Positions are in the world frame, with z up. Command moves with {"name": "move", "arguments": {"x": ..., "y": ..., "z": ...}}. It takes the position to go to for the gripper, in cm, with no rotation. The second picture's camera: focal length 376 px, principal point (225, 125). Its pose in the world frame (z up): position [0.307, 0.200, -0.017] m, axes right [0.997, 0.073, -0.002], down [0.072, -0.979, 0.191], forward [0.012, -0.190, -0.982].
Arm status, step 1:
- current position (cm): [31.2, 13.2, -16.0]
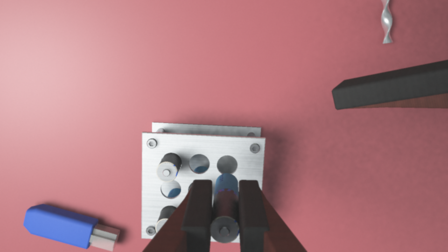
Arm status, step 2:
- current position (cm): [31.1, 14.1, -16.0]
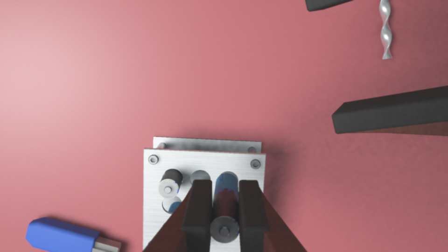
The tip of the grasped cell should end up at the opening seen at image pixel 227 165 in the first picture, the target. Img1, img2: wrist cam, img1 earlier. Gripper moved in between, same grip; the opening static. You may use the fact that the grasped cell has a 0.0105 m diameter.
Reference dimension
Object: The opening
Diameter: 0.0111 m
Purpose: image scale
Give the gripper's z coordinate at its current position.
-16.0 cm

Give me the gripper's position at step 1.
[31.2, 13.2, -16.0]

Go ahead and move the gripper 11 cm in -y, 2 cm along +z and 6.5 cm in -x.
{"name": "move", "arguments": {"x": 24.6, "y": 3.1, "z": -14.0}}
